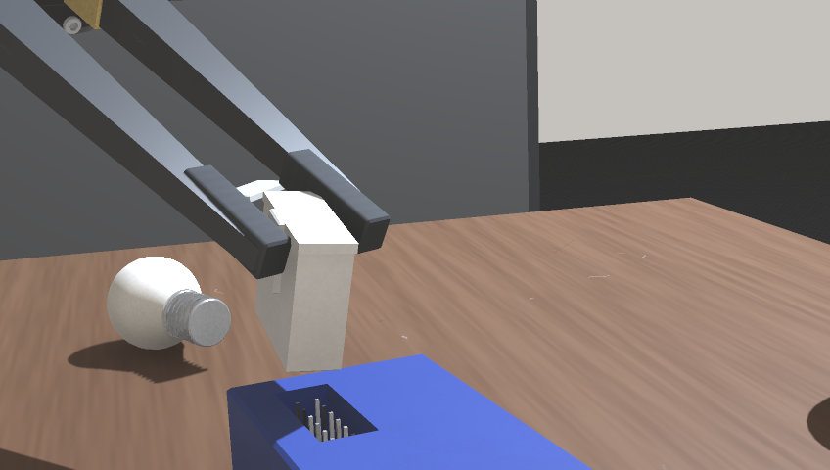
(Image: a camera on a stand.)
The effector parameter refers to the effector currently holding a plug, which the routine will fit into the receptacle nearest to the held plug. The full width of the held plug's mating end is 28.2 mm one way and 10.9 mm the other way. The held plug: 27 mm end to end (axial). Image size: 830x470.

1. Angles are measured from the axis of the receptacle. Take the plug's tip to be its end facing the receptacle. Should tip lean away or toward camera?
toward
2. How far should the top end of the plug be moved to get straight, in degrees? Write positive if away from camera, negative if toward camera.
+8°
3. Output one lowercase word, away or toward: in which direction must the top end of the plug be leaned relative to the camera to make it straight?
away
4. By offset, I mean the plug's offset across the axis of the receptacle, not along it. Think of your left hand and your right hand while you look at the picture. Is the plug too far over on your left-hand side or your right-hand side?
It's too far over on the left-hand side.
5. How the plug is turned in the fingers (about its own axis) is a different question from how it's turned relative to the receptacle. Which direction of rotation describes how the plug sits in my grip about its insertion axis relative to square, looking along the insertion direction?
Clockwise
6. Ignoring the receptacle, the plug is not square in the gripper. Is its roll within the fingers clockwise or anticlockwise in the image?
Clockwise
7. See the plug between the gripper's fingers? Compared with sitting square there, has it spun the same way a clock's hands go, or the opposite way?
It has spun the same way as a clock's hands, by 25°.
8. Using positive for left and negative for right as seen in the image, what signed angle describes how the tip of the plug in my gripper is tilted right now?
9°
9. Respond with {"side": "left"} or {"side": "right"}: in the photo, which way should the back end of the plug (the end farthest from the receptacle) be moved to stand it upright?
{"side": "left"}
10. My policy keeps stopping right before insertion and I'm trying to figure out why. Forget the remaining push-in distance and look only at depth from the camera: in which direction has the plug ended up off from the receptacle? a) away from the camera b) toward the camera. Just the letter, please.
a
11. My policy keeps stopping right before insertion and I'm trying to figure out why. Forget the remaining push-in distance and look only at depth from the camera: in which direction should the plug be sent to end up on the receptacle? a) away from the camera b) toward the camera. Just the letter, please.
b
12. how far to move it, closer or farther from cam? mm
closer, 11.7 mm
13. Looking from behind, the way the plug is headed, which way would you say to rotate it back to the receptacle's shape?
Counterclockwise.
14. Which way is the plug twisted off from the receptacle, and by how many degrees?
Clockwise, 4°
